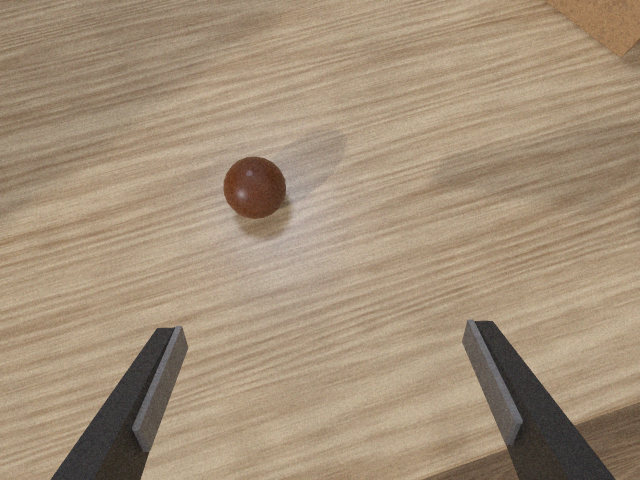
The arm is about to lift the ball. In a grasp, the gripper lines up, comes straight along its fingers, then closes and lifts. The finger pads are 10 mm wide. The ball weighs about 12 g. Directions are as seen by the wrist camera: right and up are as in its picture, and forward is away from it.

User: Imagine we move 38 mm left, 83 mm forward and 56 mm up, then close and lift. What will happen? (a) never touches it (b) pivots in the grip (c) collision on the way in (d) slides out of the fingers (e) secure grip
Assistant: e
